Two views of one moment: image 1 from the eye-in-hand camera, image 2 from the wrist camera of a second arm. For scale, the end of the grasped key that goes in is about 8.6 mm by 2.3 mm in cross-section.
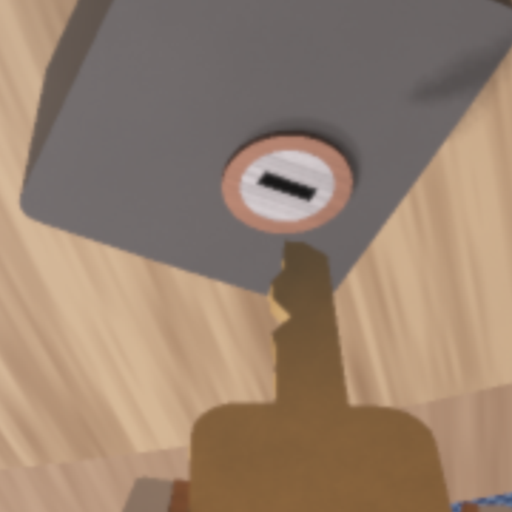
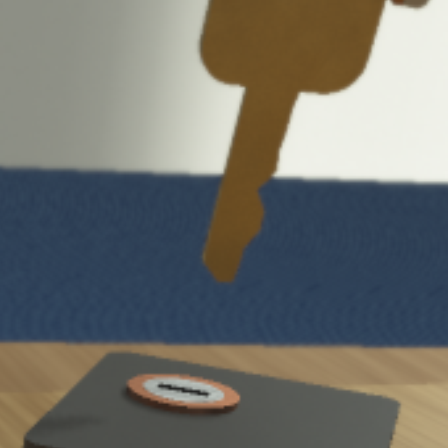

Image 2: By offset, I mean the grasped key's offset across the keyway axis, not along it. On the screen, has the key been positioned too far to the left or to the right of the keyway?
It has been positioned too far to the right.

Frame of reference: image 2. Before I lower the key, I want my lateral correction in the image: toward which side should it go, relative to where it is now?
The left.

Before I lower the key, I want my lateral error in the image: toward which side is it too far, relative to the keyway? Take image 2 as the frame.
The right.

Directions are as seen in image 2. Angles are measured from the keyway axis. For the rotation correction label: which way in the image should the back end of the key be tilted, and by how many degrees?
Left, 4°

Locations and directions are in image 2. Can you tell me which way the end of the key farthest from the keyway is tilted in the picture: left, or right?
Right

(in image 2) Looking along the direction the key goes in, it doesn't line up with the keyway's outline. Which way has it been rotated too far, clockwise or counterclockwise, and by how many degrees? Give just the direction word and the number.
counterclockwise 21

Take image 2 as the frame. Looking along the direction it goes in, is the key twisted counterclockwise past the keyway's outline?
Yes.

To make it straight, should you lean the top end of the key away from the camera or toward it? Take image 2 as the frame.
away

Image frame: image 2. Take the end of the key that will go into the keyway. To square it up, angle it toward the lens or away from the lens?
Toward the lens

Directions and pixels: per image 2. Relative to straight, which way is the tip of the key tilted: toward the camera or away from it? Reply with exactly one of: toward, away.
away

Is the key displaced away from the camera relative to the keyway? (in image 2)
No
